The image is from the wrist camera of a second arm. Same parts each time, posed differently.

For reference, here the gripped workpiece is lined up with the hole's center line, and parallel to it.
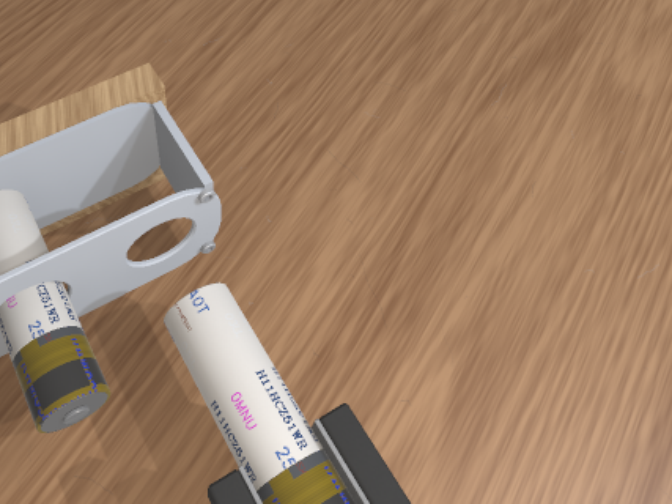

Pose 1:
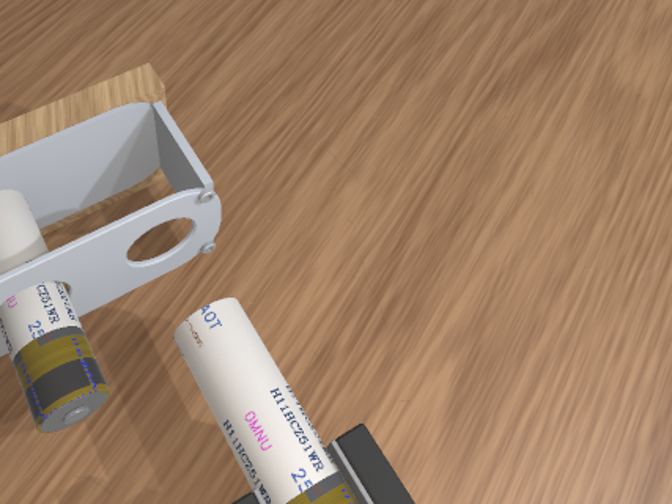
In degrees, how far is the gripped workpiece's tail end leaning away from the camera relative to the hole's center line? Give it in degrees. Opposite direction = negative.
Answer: 0
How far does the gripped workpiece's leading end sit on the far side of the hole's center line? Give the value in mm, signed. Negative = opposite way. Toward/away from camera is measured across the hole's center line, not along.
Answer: -2.1
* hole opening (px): x=161, y=243

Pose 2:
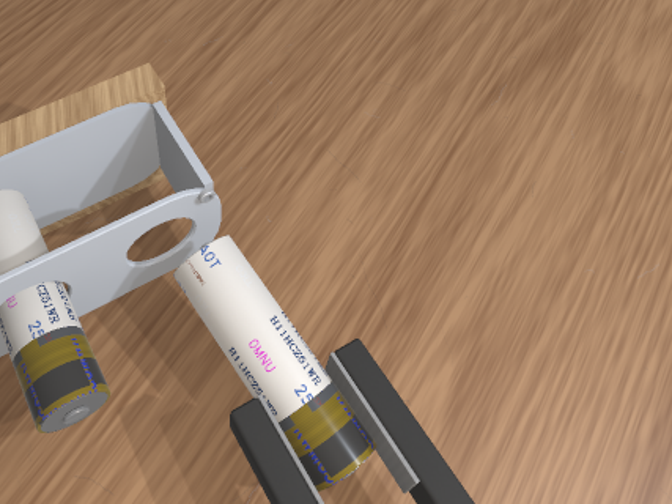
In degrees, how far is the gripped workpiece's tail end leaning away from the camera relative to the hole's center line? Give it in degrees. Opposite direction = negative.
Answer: 12
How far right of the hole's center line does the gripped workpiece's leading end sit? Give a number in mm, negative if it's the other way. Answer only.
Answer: 8.7
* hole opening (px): x=161, y=243

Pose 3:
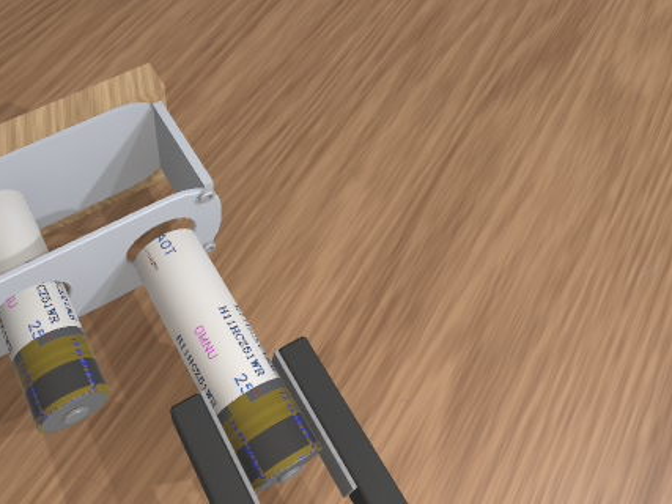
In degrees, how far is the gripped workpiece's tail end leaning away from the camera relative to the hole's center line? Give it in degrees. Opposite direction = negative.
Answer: 0
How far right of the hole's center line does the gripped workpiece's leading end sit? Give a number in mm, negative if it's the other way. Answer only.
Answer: -0.2
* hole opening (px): x=161, y=243

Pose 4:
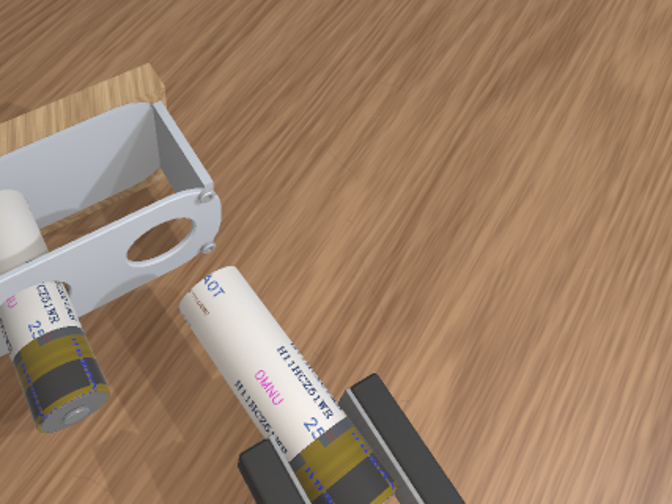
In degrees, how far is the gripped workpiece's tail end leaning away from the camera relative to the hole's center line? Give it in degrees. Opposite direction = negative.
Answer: 2
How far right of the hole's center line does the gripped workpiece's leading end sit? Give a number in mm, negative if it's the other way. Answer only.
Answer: 5.3
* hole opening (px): x=161, y=243

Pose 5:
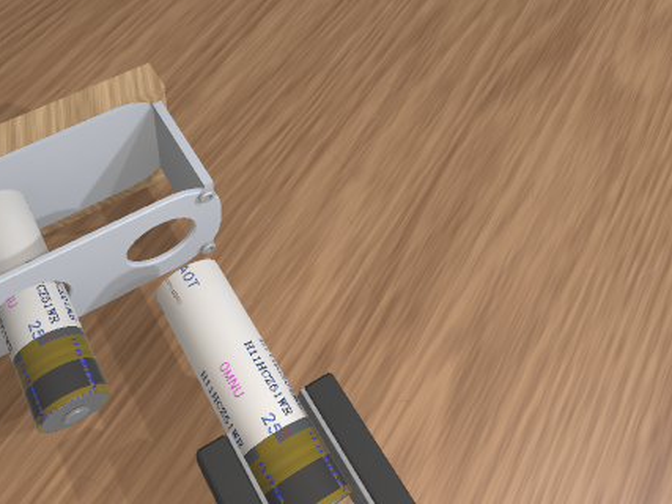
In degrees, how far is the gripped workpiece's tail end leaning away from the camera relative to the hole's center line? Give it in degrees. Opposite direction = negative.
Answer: 0
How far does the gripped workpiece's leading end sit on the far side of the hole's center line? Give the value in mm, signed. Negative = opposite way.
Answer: 1.6
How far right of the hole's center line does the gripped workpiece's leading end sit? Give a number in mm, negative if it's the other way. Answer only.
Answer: 1.1
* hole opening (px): x=161, y=243

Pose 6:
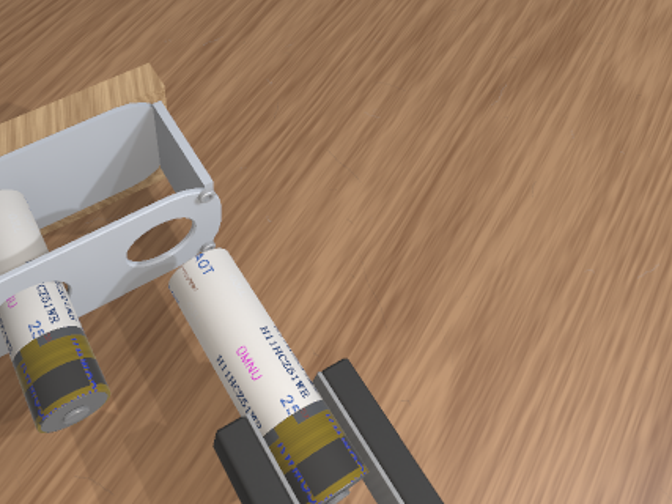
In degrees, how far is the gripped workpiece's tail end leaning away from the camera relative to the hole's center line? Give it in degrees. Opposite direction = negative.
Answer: 0
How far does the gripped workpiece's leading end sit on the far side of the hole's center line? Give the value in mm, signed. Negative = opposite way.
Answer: 2.7
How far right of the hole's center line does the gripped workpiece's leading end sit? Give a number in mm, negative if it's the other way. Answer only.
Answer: 5.8
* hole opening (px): x=161, y=243

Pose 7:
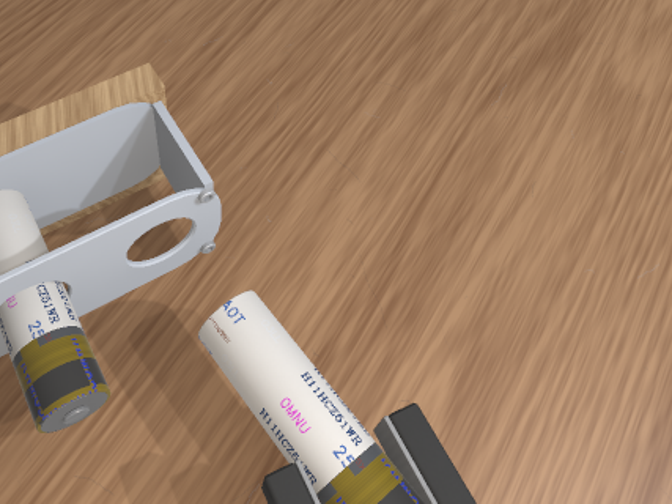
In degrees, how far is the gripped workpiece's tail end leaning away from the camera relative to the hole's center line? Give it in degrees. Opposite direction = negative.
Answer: 2
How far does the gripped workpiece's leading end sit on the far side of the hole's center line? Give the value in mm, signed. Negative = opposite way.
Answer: 3.2
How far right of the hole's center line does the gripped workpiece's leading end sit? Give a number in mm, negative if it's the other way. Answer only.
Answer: 6.4
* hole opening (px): x=161, y=243
